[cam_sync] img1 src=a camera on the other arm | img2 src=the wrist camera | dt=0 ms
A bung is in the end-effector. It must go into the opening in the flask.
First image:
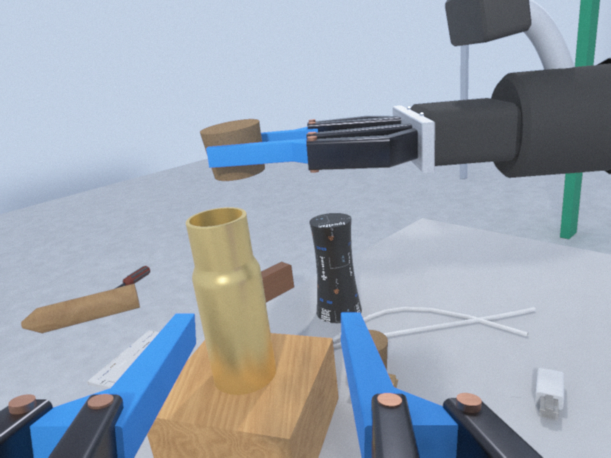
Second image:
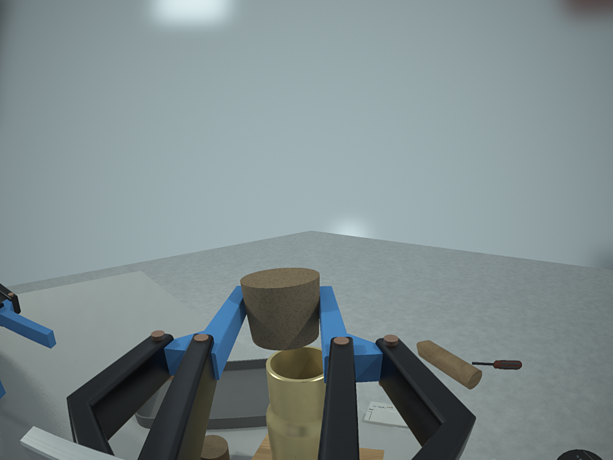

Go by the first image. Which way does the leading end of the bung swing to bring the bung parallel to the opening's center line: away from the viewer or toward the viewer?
Toward
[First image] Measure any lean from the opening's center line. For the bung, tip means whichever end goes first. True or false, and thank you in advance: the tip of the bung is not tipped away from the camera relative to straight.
False
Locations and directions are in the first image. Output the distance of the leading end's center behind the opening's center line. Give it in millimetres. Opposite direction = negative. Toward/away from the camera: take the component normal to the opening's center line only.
-9.4
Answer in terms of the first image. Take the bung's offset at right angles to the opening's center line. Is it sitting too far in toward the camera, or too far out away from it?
Too far in toward the camera
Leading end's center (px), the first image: [239, 172]
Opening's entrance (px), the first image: [216, 216]
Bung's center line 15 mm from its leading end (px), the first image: [234, 147]
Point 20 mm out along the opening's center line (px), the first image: [210, 185]
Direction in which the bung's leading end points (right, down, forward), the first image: [0.16, 0.91, 0.39]
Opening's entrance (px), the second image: [300, 362]
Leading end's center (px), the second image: [285, 335]
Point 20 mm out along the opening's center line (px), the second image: [299, 329]
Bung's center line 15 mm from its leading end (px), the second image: [282, 303]
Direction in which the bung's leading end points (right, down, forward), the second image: [0.07, 0.99, 0.11]
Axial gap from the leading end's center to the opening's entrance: 27.2 mm
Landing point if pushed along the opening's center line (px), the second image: [288, 383]
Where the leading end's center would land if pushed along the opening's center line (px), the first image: [247, 216]
